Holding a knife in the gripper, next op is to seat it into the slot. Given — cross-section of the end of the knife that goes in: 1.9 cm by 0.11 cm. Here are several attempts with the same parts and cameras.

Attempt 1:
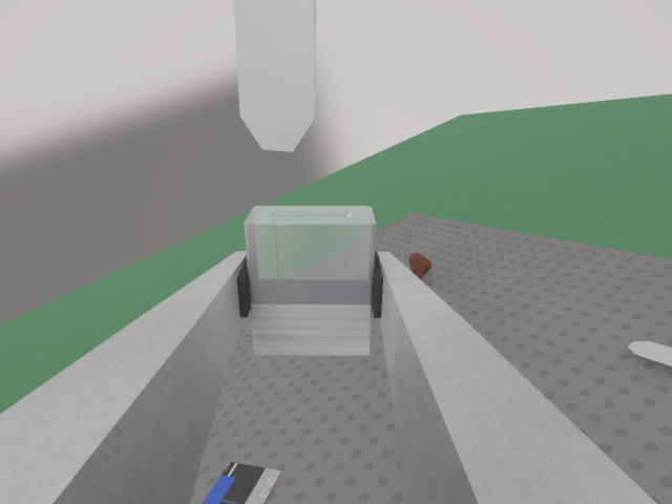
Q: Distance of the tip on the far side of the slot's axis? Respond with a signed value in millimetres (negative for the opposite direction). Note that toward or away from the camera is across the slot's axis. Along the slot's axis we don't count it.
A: -2.3

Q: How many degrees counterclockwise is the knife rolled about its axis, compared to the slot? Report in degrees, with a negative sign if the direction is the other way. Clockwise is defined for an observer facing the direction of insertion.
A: -13

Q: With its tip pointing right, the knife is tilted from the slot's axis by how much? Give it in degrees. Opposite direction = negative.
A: -1

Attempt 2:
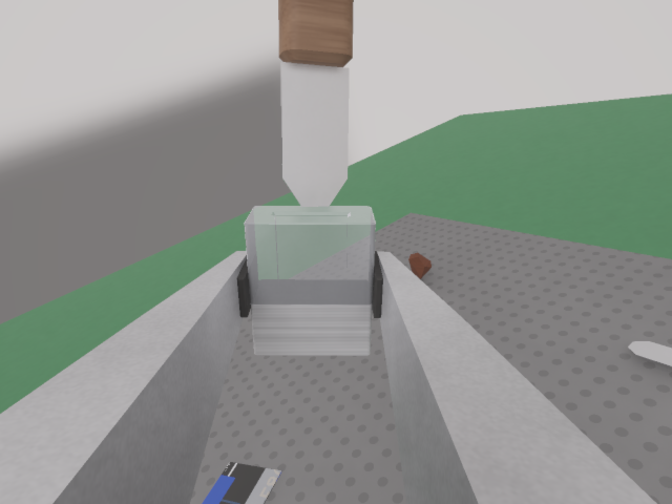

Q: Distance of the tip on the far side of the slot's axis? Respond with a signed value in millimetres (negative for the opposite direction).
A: 5.3

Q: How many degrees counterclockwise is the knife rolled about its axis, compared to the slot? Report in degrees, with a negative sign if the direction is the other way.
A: 18

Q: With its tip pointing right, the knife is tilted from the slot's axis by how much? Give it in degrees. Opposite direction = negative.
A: -1
